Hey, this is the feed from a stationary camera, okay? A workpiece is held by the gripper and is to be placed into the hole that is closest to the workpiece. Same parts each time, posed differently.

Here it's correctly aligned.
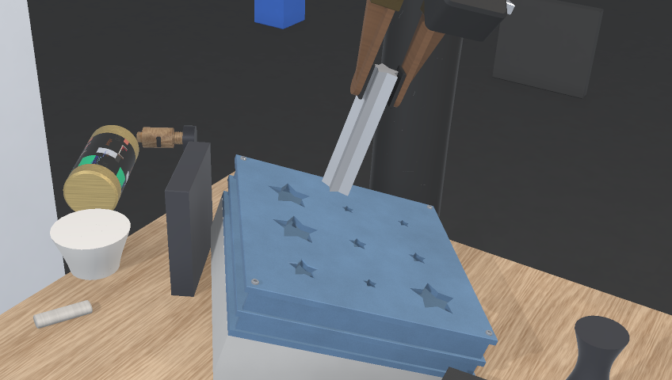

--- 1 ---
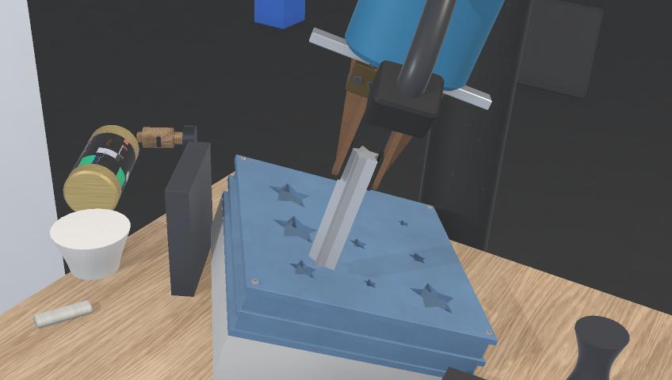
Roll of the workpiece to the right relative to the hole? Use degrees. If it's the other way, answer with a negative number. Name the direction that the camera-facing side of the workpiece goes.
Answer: 2

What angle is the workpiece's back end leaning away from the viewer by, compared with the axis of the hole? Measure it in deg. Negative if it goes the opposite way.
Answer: -2

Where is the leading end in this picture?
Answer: (323, 261)

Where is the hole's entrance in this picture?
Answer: (303, 268)

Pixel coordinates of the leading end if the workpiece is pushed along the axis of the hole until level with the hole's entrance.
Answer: (317, 275)

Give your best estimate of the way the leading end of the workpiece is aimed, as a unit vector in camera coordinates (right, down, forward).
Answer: [-0.32, 0.84, 0.45]

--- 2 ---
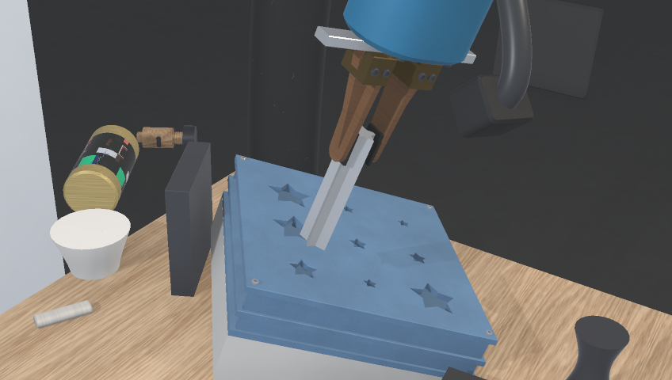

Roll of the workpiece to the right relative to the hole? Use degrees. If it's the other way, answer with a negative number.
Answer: -1

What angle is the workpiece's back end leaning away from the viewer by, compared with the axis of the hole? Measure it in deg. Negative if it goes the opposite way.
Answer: -3

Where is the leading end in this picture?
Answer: (314, 240)

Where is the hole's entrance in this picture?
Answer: (303, 268)

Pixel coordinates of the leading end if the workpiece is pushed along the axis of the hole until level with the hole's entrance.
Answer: (300, 273)

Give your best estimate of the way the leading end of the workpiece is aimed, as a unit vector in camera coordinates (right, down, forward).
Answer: [-0.36, 0.81, 0.46]

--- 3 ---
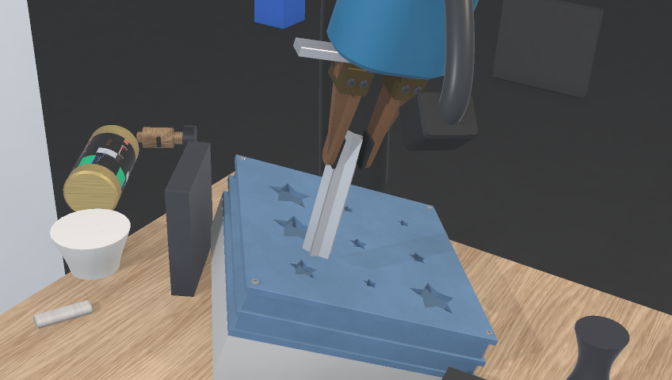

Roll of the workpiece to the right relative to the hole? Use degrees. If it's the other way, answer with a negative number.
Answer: -2

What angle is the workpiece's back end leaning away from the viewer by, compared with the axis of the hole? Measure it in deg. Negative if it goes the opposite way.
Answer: 10

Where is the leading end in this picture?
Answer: (317, 252)

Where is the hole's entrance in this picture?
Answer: (303, 268)

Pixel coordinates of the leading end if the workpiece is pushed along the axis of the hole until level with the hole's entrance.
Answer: (310, 269)

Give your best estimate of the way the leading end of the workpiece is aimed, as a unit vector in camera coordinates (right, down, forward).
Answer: [-0.27, 0.93, 0.26]
